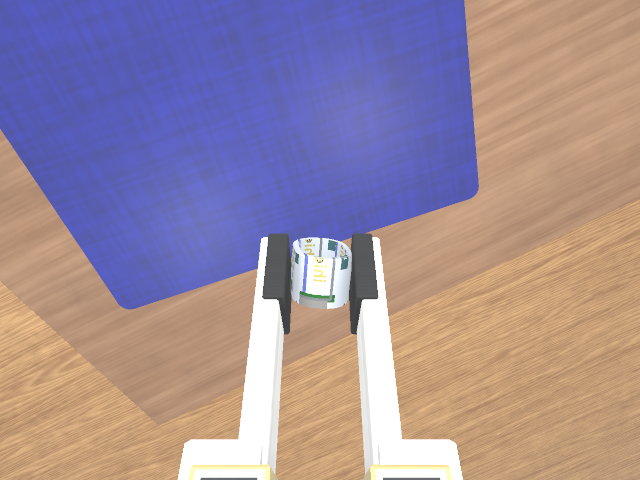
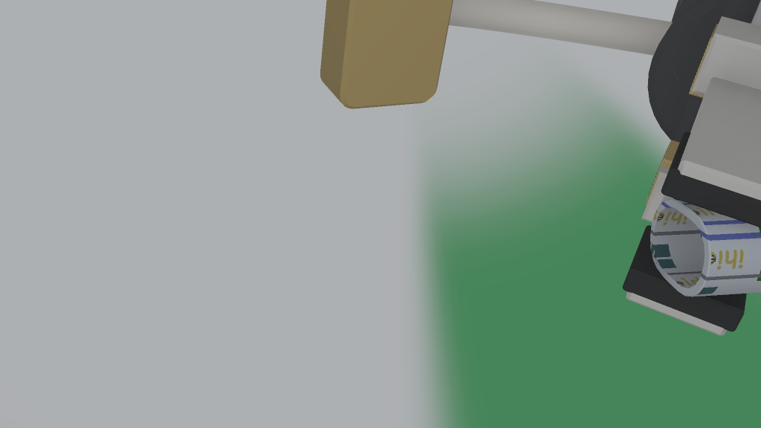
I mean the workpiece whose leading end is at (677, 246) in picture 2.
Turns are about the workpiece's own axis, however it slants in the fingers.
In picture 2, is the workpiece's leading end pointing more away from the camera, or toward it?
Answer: Toward
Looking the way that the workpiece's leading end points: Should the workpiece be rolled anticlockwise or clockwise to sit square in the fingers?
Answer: Anticlockwise
